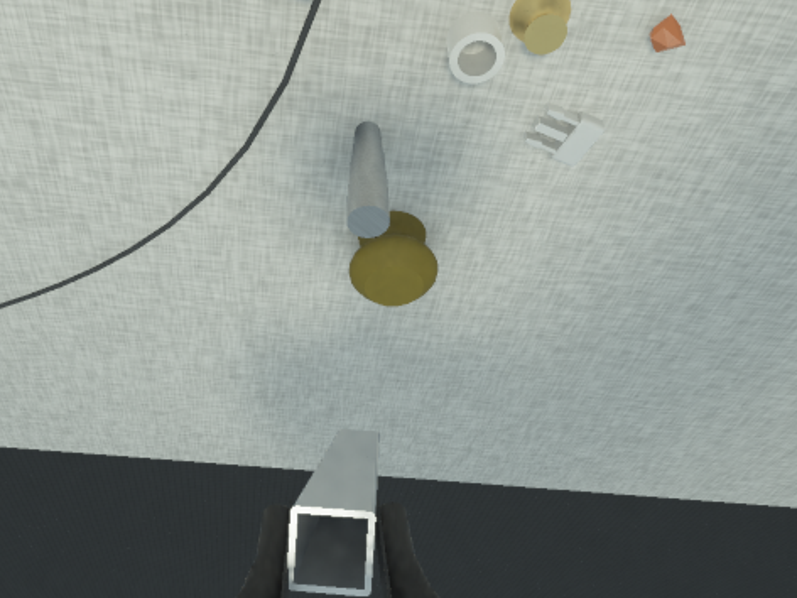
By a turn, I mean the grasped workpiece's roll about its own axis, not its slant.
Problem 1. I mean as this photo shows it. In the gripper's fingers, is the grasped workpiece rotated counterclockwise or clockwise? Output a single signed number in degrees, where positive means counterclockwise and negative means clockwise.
-5

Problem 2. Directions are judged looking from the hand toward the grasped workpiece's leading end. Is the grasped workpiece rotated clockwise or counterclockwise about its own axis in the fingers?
clockwise

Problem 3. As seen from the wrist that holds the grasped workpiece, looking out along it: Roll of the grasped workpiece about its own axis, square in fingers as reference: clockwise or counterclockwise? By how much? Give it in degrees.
5° clockwise

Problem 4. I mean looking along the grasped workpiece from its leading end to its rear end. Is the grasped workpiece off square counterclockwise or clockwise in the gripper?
counterclockwise
